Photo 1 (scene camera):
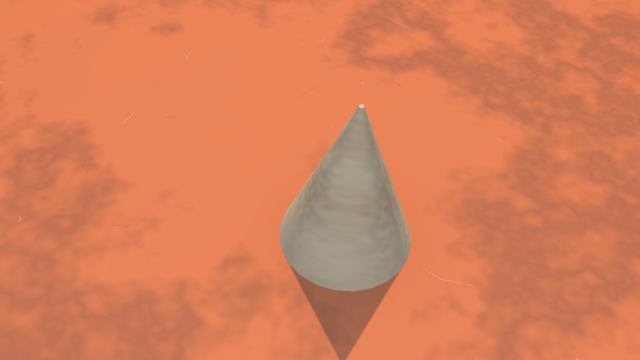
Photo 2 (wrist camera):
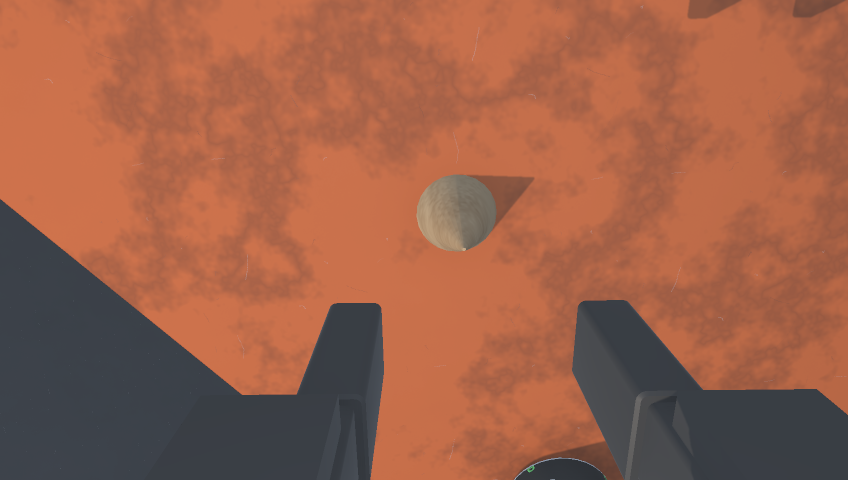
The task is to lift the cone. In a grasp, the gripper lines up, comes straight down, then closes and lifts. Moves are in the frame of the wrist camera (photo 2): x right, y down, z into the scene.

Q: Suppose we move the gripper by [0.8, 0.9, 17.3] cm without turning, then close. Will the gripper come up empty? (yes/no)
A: yes

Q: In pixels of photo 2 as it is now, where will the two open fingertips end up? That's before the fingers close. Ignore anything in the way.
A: [424, 293] and [494, 292]
